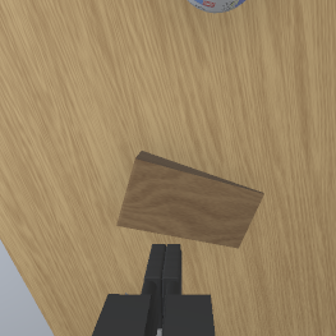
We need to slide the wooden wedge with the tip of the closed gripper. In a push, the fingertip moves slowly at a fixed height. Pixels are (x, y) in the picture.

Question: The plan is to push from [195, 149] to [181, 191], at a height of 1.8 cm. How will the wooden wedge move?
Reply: It slides along with almost no turn.
